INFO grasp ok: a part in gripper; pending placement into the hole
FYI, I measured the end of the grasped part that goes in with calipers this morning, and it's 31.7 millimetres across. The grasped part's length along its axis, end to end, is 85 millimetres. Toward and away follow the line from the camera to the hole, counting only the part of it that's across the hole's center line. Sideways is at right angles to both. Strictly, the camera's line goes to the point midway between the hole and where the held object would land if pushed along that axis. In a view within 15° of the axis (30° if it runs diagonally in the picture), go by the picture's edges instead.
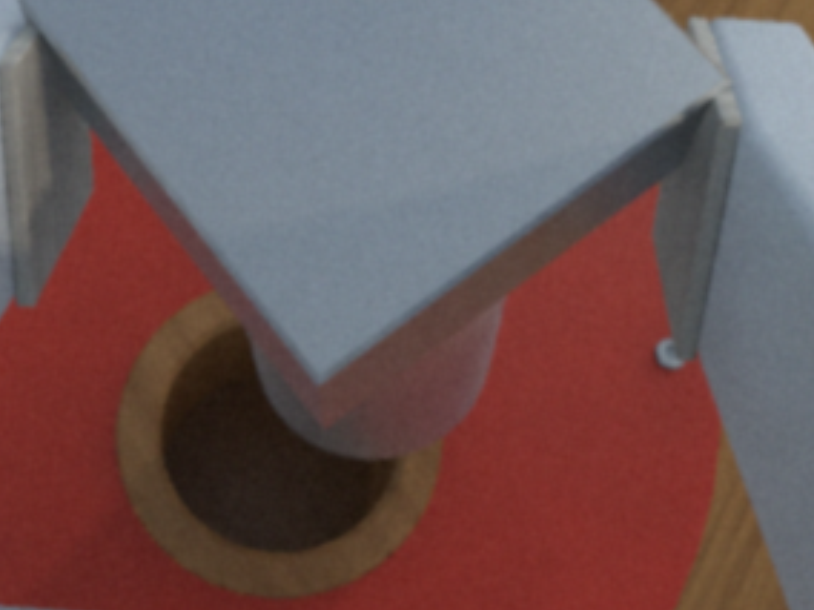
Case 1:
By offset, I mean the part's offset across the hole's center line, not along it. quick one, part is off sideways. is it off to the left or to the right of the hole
to the right
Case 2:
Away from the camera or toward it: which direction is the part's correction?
Toward the camera.
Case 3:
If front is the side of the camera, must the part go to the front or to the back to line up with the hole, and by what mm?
To the front, 11.5 mm.
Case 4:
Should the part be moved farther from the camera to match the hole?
No
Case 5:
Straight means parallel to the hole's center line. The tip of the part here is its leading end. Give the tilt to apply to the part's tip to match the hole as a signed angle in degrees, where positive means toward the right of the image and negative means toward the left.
-8°
